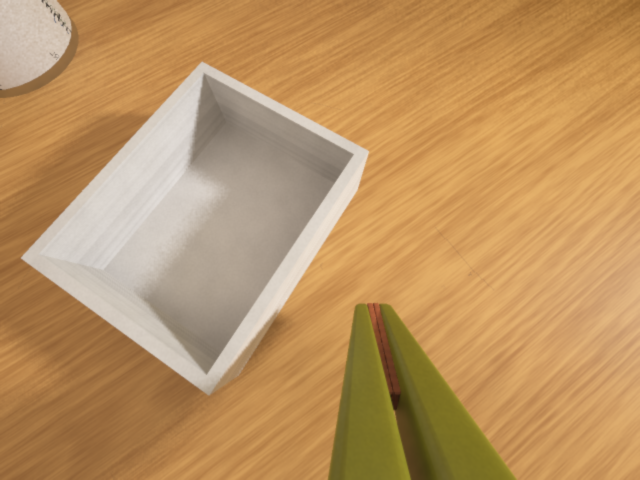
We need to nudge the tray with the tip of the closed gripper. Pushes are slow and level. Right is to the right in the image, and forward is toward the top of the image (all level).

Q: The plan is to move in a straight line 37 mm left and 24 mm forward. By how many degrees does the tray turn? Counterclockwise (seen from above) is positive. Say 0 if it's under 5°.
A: 0

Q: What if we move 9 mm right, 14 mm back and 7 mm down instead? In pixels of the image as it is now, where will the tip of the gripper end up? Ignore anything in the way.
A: (396, 352)

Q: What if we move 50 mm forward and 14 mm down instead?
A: (360, 196)

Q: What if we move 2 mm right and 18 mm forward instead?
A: (375, 259)

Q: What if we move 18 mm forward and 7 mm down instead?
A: (366, 264)

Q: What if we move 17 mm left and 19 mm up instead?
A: (325, 308)
